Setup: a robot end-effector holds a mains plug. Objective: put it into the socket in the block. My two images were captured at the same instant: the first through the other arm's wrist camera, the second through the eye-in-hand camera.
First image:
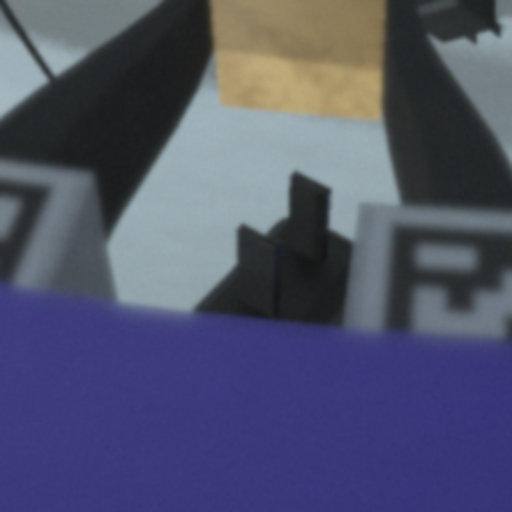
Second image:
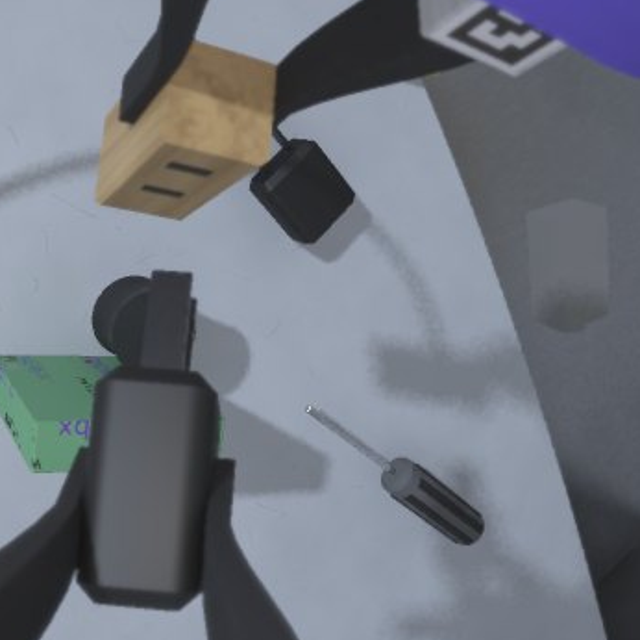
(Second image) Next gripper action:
Tilt the mains plug's tail end 4° to the far side, pivoting on its tip. Roll it 27° clockwise, as seen from its tail end. Shift the mains plug 1.7 mm left and 11.3 mm to the far side. Then slide it straight in.
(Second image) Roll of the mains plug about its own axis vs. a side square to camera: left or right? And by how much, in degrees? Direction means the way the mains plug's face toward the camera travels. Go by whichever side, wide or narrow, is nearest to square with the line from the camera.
Left, 6°
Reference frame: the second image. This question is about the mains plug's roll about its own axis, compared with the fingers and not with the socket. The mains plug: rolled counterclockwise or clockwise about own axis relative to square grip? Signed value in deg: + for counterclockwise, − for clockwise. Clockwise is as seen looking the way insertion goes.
0
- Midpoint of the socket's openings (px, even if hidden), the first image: [310, 34]
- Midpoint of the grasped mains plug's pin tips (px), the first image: [285, 206]
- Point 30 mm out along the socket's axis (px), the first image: [312, 185]
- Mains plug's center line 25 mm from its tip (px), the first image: [282, 313]
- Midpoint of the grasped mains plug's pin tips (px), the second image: [175, 284]
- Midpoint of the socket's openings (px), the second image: [175, 180]
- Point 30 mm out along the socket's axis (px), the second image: [160, 344]
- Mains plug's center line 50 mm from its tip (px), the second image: [145, 603]
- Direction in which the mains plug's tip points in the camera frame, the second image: [0.08, -0.99, 0.11]
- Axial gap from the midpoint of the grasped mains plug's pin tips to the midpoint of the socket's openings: 22.2 mm
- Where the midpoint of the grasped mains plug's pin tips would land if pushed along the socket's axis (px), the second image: [187, 157]
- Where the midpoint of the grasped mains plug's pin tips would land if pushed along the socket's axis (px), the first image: [279, 91]
